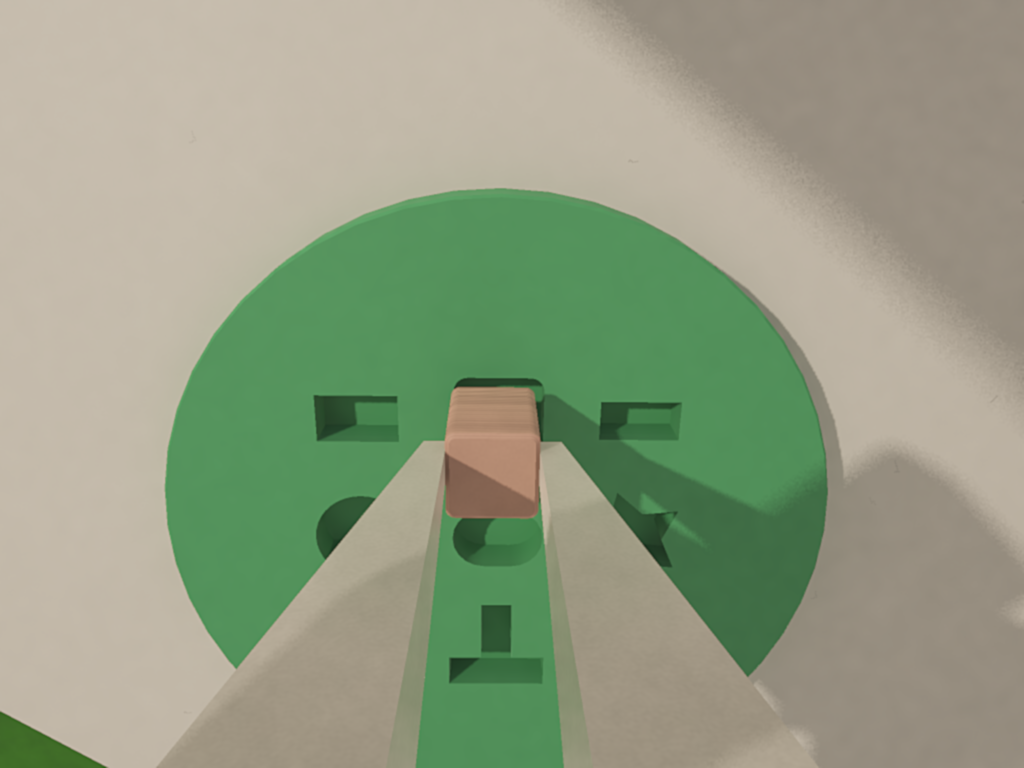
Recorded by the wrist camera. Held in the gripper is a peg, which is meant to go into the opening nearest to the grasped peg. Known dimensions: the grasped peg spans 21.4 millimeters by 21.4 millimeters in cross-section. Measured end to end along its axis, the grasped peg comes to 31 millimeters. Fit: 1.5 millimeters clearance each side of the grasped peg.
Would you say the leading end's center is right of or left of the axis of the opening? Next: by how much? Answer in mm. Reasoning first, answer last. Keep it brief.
Leading end at [492, 424], opening at [498, 420]
Gap along the axis ≈ 7.9 mm
Pushed straight in, it lands at [492, 413]
Its miss has a component of 5.9 px left
Scale that way ≈ 3.69 px/mm
Offset = 5.9 / 3.69 = 1.6 mm
Final answer: 1.6 mm left
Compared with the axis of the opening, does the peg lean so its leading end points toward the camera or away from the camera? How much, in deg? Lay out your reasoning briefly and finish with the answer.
If it were straight, the peg would be seen about 23° from end-on
It's seen about 23° from end-on
Its tail end leans 23 - 23 = 0°
Final answer: 0°
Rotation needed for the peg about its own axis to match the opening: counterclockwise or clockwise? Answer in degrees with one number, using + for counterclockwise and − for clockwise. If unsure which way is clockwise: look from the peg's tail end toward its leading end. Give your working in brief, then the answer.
Across its leading end, its midline runs from [455, 424] to [529, 424]
Matched to the opening, that would run from [455, 424] to [529, 424]
So it's rolled about 0°
Final answer: 0
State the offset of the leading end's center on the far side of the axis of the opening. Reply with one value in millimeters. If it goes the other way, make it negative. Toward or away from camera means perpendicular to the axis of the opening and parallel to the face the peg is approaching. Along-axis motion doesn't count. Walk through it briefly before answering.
Leading end at [492, 424], opening at [498, 420]
Gap along the axis ≈ 7.9 mm
Pushed straight in, it lands at [492, 413]
Its miss has a component of 7.1 px toward the camera
Scale that way ≈ 3.41 px/mm
Offset = 7.1 / 3.41 = 2.1 mm
Final answer: -2.1
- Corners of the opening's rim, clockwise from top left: [453, 377], [545, 378], [542, 461], [454, 460]
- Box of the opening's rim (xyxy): [453, 377, 545, 461]
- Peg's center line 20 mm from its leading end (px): [492, 457]
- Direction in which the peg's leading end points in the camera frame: [-0.01, -0.34, 0.94]
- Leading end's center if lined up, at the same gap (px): [498, 431]
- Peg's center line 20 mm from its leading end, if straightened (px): [492, 457]
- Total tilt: 0°
